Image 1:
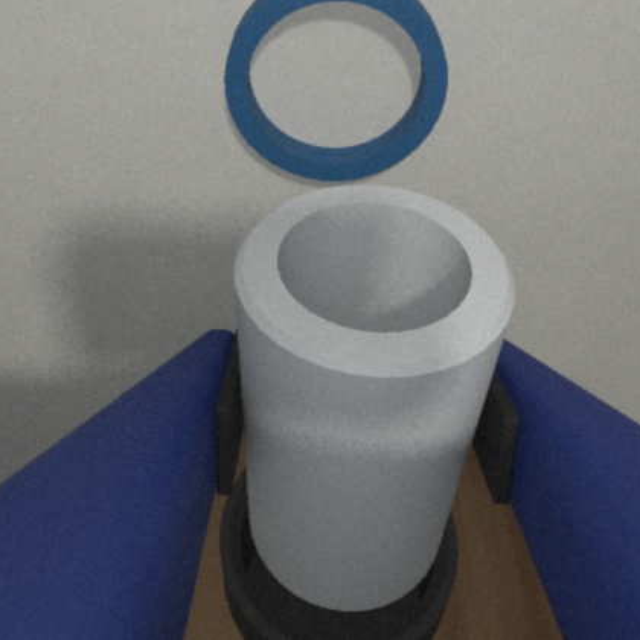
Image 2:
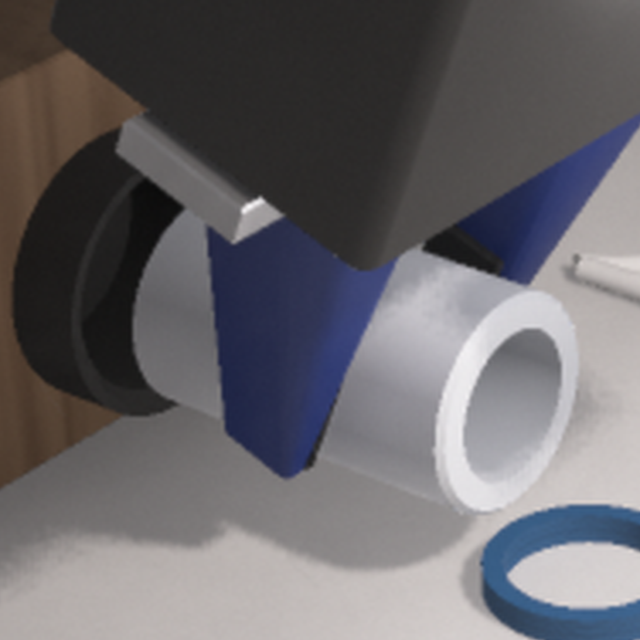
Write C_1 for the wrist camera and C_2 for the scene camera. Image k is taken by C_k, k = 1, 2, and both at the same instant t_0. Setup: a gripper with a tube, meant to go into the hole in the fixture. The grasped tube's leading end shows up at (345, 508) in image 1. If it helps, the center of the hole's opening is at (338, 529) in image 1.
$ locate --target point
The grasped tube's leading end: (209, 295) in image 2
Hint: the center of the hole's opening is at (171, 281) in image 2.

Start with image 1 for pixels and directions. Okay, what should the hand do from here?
It's lined up and straight, so guide it straight in.
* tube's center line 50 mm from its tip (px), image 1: (367, 312)
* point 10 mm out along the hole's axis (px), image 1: (341, 501)
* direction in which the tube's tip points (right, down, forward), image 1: [-0.02, 0.78, 0.63]
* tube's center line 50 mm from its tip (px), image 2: (463, 387)
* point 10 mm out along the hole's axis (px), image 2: (219, 298)
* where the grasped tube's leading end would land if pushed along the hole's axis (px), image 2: (167, 281)
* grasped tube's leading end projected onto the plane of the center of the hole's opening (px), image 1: (342, 531)
